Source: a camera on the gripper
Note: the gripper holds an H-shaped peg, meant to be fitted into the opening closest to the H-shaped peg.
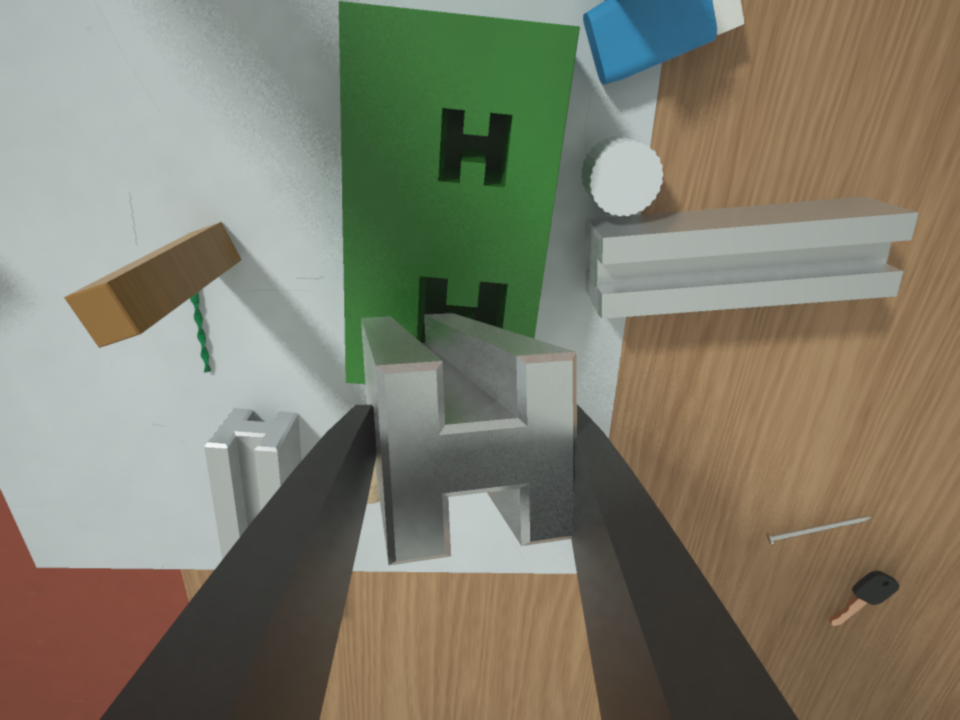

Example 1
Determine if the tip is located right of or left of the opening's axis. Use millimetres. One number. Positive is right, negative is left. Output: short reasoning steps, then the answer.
Tip at [409, 360], opening at [460, 321]
Gap along the axis ≈ 16.1 mm
Pushed straight in, it lands at [414, 341]
Its miss has a component of 42.0 px left
Scale that way ≈ 2.6 px/mm
Offset = 42.0 / 2.6 = 16.2 mm
Answer: -16.2
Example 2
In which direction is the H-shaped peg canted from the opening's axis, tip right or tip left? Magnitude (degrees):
Left, 9 degrees
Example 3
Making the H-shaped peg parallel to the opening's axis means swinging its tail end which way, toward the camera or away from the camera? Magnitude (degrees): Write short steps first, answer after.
Tip at [409, 360]
50 mm back along its center line: [428, 384]
If it were straight, that would be at [389, 438]
The difference has a component of 52.1 px toward the camera
At about 3.04 px/mm, that's 52.1 / 3.04 = 17.1 mm
Its tail end leans asin(17.1 / 50) = 20° that way, so its tip points away from the camera
Answer: Away, 20 degrees
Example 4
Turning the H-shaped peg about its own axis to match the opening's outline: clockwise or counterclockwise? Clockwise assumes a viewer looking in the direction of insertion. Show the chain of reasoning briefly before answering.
Across its tip, its midline runs from [367, 363] to [450, 357]
Matched to the opening, that would run from [367, 359] to [450, 361]
So it's rolled about 5° counterclockwise
Answer: Clockwise
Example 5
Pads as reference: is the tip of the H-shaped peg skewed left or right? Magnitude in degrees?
Left, 13 degrees
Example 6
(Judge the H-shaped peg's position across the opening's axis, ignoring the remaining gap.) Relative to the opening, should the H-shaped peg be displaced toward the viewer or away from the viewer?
Toward the viewer
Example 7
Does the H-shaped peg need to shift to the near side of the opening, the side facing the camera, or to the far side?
near
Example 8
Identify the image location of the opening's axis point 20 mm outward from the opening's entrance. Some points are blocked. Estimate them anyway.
[458, 342]
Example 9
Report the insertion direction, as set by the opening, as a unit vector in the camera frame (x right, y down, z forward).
[0.00, -0.44, 0.90]
